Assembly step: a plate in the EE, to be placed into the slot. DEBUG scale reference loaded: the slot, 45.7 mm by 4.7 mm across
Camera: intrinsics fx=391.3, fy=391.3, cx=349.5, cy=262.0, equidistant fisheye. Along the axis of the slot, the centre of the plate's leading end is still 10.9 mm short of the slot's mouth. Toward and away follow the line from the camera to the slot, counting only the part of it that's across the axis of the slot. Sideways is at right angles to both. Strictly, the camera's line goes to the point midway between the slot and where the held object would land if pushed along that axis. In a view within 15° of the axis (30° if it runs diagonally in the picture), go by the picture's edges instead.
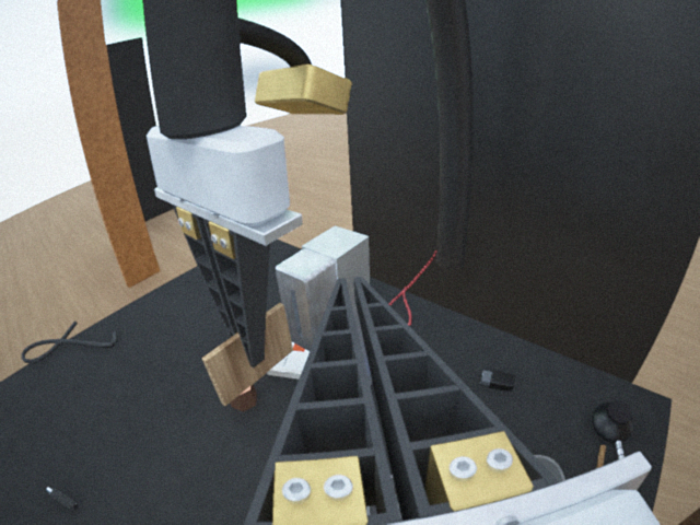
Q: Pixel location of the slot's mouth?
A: (296, 314)
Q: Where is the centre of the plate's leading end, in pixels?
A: (287, 327)
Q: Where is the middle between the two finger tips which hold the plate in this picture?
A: (252, 359)
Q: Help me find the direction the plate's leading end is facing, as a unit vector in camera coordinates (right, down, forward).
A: [0.61, -0.45, 0.66]
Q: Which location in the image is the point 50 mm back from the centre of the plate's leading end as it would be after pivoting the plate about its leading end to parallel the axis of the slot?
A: (237, 366)
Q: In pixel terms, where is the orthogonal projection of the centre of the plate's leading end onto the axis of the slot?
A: (286, 321)
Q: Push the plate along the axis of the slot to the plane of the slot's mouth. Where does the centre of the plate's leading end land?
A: (296, 320)
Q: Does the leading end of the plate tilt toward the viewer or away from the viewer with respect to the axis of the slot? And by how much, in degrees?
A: 0°
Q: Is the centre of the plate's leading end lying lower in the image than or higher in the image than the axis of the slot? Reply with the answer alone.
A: lower
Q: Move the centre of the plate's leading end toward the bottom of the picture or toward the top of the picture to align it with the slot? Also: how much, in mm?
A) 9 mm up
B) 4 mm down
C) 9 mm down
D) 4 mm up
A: D
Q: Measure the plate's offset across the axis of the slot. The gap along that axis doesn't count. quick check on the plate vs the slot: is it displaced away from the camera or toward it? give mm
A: away from the camera, 5 mm
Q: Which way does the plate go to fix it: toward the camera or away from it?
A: Toward the camera, 5 mm.
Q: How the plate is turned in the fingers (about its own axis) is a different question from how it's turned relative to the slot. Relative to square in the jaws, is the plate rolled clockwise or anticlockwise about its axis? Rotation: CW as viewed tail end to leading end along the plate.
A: anticlockwise
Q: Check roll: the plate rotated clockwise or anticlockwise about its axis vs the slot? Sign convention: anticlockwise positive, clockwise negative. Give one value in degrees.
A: +1
